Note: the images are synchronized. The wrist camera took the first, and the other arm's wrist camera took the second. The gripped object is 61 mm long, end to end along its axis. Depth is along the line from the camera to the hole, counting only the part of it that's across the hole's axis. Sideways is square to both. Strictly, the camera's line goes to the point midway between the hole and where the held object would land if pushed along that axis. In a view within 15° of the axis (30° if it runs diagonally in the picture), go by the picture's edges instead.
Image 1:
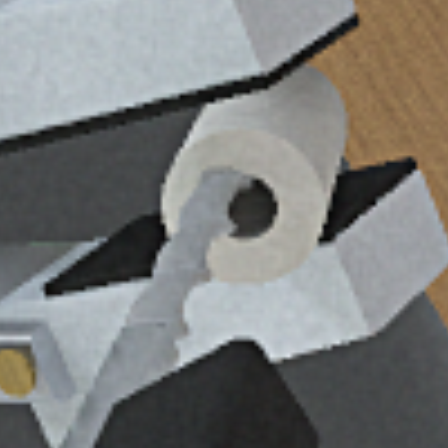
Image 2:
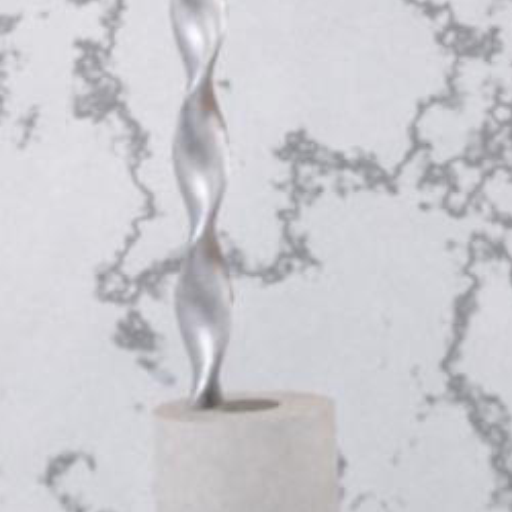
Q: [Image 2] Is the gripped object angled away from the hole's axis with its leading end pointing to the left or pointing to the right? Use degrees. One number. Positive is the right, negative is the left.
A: -1
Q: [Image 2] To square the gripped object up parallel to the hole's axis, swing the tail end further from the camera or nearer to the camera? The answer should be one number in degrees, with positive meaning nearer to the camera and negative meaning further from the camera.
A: -2
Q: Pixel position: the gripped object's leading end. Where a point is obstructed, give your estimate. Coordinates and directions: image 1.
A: [226, 179]
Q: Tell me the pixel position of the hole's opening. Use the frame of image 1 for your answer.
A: [243, 207]
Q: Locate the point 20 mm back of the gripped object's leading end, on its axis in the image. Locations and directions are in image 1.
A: [183, 272]
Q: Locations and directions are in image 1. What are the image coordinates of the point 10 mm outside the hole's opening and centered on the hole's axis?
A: [227, 248]
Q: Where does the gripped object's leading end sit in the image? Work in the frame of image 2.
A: [206, 405]
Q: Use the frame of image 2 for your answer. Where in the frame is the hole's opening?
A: [243, 405]
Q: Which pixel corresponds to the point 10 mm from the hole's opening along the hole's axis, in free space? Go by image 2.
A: [236, 253]
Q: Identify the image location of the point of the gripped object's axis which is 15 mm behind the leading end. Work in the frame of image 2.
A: [201, 177]
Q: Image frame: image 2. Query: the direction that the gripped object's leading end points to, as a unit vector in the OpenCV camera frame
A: [0.02, 0.99, -0.11]
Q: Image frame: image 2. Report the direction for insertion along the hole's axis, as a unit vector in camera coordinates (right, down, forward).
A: [0.05, 0.99, -0.15]
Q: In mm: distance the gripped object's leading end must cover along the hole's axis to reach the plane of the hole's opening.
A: 0.2 mm
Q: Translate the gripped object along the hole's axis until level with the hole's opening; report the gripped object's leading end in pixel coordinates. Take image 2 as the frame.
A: [206, 408]
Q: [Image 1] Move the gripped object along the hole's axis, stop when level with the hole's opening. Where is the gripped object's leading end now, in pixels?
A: [227, 178]
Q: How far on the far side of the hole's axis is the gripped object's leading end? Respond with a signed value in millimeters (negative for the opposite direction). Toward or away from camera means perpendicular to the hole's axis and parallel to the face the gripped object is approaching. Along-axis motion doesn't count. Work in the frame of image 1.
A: -1.6
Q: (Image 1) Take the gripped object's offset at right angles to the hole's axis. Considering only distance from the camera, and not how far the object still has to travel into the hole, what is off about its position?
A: It is too close to the camera
